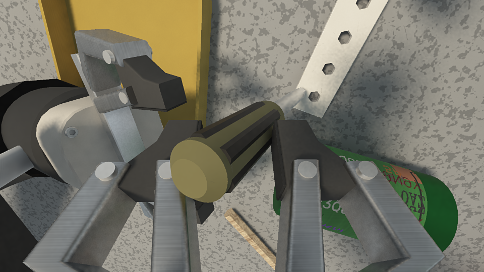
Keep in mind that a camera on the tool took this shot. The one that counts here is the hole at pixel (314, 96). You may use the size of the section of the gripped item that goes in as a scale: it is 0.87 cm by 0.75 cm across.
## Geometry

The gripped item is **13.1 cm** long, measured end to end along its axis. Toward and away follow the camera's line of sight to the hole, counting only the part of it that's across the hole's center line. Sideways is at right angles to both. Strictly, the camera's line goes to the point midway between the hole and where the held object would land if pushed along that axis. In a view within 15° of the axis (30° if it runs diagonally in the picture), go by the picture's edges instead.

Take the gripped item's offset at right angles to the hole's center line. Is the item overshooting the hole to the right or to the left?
left
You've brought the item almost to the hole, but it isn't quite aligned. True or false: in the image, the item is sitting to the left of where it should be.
True
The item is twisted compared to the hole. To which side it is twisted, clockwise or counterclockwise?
Counterclockwise
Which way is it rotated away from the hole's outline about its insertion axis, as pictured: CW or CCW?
CCW
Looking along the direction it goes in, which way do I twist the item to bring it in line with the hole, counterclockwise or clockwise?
Twist it 18° clockwise.
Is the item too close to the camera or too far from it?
Too close
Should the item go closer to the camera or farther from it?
Farther
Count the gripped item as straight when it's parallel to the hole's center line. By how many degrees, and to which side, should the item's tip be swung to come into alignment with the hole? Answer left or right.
11 degrees, left
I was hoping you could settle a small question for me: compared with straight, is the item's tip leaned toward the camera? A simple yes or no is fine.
No
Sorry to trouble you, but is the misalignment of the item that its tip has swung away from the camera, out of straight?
Yes
